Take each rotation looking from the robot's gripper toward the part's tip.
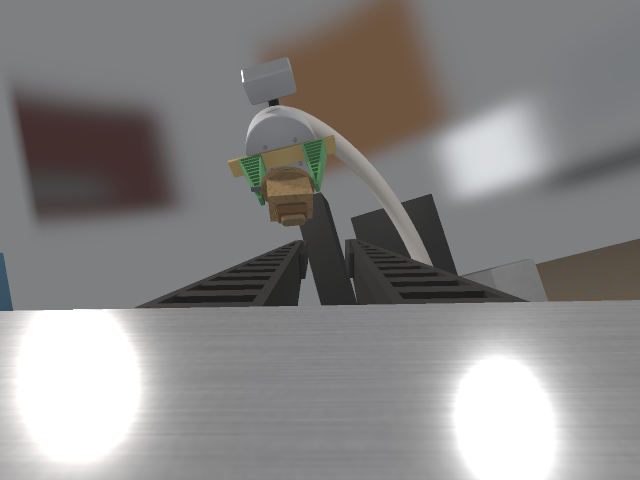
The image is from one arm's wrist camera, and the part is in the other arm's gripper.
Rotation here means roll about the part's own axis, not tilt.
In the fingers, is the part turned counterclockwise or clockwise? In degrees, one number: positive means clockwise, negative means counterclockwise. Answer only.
-12
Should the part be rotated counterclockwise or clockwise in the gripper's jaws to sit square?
Clockwise
